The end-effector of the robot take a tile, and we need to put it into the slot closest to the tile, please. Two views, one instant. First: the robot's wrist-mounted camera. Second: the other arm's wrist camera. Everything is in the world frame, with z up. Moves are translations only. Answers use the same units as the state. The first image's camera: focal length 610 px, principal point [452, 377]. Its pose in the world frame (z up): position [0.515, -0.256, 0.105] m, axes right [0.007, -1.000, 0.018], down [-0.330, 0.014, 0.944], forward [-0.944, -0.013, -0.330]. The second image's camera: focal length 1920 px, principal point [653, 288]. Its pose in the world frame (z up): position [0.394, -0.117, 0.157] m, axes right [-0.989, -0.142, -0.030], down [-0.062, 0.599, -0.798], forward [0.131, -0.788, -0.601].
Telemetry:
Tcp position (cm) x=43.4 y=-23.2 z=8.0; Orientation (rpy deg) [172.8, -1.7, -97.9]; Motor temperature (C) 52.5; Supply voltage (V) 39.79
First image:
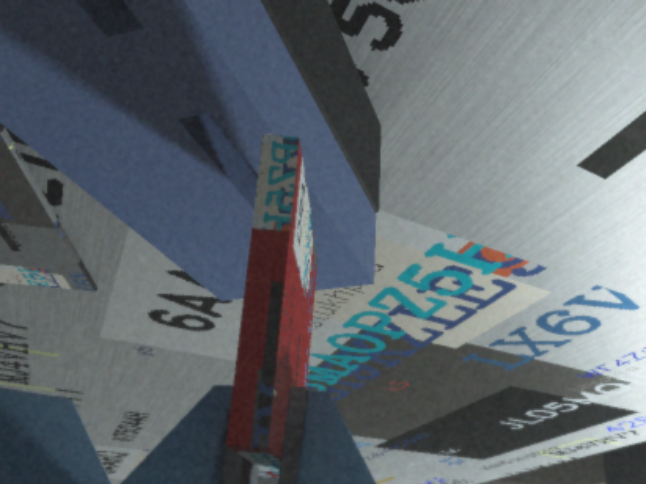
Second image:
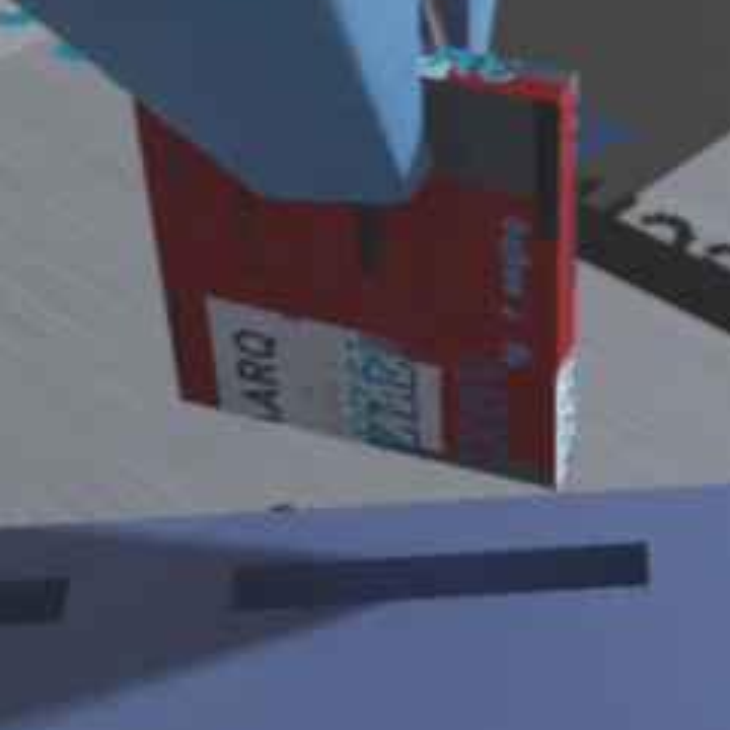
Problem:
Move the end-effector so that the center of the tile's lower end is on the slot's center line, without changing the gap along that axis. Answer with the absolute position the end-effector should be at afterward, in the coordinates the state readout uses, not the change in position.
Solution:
x=42.7 y=-22.3 z=8.0

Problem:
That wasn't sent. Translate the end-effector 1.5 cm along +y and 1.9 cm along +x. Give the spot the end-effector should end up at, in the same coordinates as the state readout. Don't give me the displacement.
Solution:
x=45.3 y=-21.7 z=8.0
